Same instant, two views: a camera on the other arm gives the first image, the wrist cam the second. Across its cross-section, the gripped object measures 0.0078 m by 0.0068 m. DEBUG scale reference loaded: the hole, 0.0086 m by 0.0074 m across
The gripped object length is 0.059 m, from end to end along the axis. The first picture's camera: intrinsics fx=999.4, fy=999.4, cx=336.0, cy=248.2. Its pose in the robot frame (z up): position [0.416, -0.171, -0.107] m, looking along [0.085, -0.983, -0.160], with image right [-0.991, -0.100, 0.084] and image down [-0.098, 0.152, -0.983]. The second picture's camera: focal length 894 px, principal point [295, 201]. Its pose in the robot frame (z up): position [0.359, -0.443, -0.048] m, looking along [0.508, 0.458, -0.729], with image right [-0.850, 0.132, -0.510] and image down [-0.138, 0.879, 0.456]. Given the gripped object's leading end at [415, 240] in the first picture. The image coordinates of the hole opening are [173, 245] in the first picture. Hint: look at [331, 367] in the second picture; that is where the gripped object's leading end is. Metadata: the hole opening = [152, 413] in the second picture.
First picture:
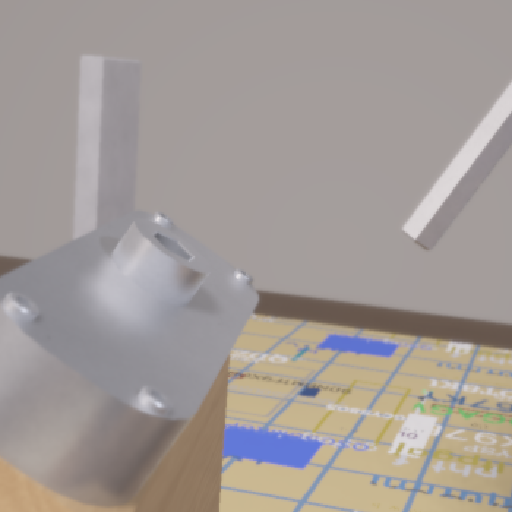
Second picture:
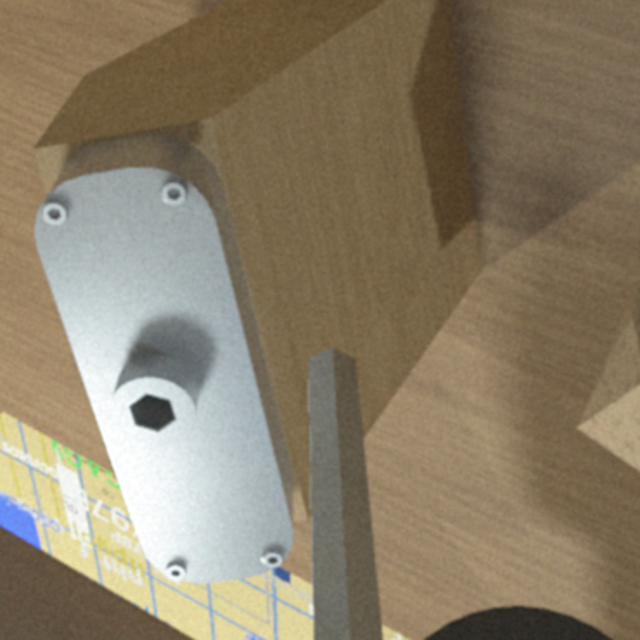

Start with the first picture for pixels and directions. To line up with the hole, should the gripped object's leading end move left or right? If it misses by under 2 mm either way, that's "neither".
Left
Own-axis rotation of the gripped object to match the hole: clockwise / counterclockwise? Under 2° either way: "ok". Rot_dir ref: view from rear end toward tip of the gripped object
Counterclockwise
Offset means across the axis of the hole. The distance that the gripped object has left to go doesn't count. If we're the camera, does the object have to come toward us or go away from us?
toward us
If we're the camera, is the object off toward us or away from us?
away from us
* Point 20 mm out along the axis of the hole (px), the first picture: [239, 151]
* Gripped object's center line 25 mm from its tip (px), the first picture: [495, 135]
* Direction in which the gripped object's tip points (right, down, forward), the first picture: [-0.59, 0.80, 0.15]
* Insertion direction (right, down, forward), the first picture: [-0.59, 0.80, 0.15]
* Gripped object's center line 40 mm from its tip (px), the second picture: [345, 596]
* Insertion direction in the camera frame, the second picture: [0.00, -0.43, 0.90]
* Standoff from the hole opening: 23.3 mm
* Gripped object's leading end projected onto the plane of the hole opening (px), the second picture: [327, 284]
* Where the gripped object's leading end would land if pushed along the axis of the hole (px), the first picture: [344, 335]
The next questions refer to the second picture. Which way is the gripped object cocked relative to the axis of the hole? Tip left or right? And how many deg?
0°
